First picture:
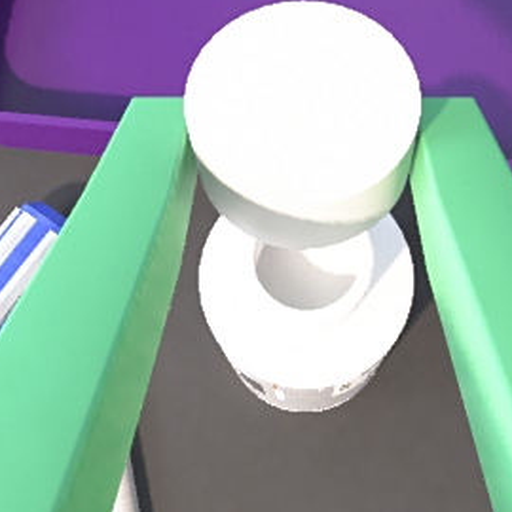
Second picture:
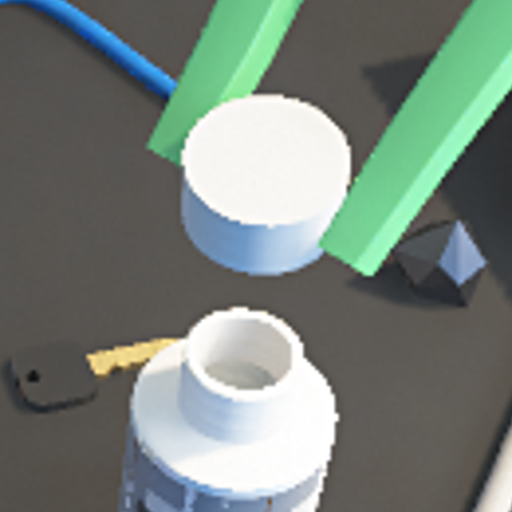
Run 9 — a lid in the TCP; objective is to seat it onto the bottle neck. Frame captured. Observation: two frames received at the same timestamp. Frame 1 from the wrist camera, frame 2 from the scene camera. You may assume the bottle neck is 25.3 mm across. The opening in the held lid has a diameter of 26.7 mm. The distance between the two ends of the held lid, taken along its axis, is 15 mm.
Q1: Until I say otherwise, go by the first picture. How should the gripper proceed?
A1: Tilt the lid's back end 8° down in the image, pivoting on its bottom. Move the lid 1 mm right and 5 mm down in the image. Then push it straight on.
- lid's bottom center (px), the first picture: [304, 150]
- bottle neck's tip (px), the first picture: [306, 256]
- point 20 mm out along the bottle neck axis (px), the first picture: [307, 229]
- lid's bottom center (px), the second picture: [261, 210]
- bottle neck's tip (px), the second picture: [244, 352]
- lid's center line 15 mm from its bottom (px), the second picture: [266, 160]
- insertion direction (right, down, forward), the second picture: [-0.02, 0.62, 0.78]
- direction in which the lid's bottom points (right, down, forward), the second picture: [0.06, 0.52, 0.85]
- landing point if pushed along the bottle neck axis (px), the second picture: [233, 367]
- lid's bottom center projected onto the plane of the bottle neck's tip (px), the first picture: [303, 231]

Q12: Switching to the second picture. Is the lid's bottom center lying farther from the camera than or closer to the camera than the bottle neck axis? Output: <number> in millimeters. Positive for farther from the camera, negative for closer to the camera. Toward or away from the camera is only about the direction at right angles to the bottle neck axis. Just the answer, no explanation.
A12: -5

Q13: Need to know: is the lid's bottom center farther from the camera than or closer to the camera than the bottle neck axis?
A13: closer
